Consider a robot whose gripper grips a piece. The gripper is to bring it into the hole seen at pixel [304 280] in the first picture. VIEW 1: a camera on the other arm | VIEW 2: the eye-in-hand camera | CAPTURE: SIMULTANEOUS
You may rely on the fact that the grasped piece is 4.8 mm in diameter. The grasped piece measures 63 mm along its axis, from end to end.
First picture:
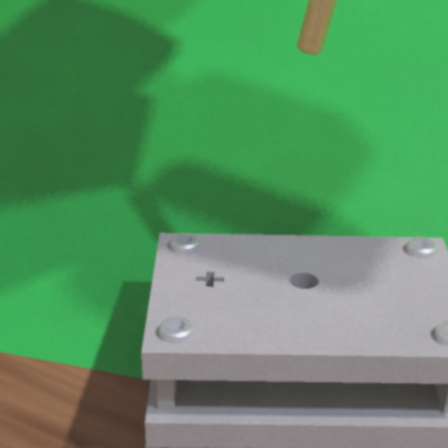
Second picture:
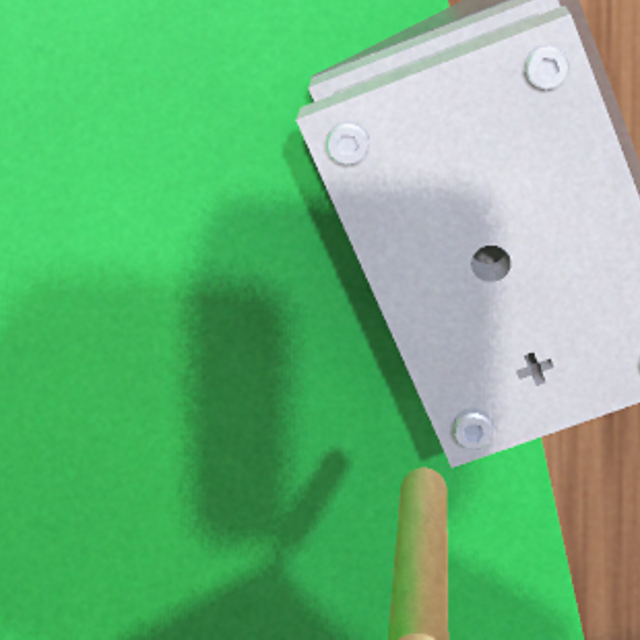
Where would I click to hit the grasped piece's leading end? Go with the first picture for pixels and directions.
[308, 50]
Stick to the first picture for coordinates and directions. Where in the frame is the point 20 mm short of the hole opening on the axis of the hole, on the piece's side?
[311, 186]
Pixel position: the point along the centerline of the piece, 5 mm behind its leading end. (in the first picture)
[316, 23]
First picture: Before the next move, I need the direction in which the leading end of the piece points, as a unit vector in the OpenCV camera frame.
[-0.22, 0.80, 0.56]
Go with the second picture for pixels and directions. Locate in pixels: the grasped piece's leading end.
[423, 488]
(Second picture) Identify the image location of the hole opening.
[491, 263]
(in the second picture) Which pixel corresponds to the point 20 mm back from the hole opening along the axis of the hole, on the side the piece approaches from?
[502, 337]
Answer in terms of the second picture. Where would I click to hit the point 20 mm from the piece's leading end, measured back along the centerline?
[419, 603]
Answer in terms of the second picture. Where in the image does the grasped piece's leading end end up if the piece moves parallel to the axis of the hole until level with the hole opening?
[422, 295]
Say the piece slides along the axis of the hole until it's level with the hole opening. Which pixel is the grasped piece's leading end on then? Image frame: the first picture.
[295, 251]
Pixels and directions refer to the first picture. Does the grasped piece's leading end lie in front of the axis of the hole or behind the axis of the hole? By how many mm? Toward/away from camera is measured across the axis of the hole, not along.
behind, 10.8 mm
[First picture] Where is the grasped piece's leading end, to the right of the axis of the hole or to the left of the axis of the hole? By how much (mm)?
left, 2.1 mm
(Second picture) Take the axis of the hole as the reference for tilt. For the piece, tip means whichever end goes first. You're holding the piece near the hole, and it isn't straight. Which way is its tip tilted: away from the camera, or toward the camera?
away
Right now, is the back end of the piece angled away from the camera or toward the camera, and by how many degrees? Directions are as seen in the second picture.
Toward the camera, 12 degrees
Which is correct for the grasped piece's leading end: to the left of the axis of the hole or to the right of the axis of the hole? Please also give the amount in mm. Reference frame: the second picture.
left, 10.2 mm
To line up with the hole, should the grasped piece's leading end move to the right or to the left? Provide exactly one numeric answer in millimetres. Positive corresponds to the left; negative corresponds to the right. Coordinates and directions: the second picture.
-10.2
